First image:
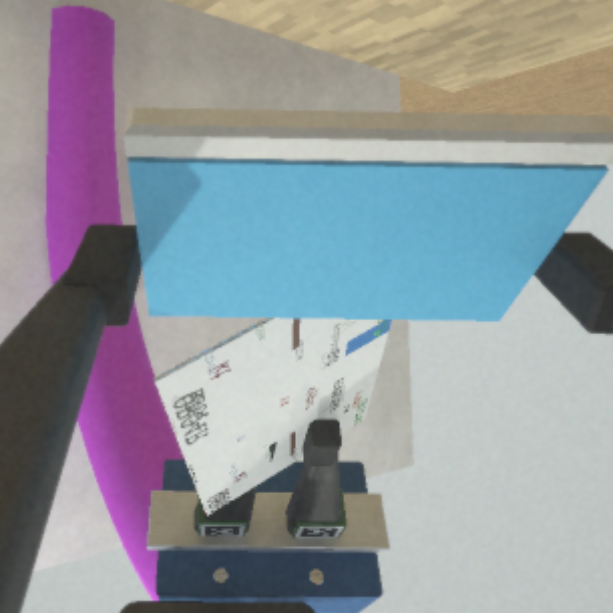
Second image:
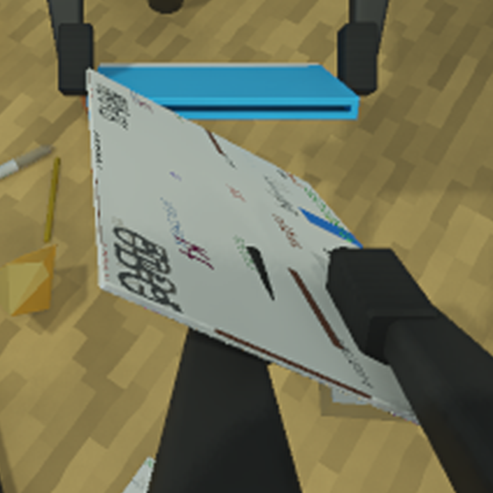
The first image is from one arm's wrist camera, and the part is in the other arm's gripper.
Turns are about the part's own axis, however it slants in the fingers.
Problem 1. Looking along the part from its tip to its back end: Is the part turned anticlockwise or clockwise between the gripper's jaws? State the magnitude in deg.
anticlockwise, 28.9°
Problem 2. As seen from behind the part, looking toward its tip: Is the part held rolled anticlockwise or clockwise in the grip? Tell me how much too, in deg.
clockwise, 28.9°
